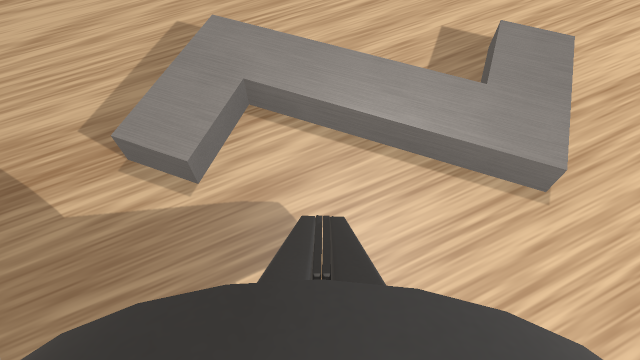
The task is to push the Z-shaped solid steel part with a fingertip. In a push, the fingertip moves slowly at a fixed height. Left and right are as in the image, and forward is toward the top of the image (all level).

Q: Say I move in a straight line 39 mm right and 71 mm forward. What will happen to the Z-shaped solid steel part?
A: It slides, and turns counterclockwise by about 25° (seen from above).

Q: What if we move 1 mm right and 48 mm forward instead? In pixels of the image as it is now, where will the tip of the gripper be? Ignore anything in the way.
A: (326, 107)
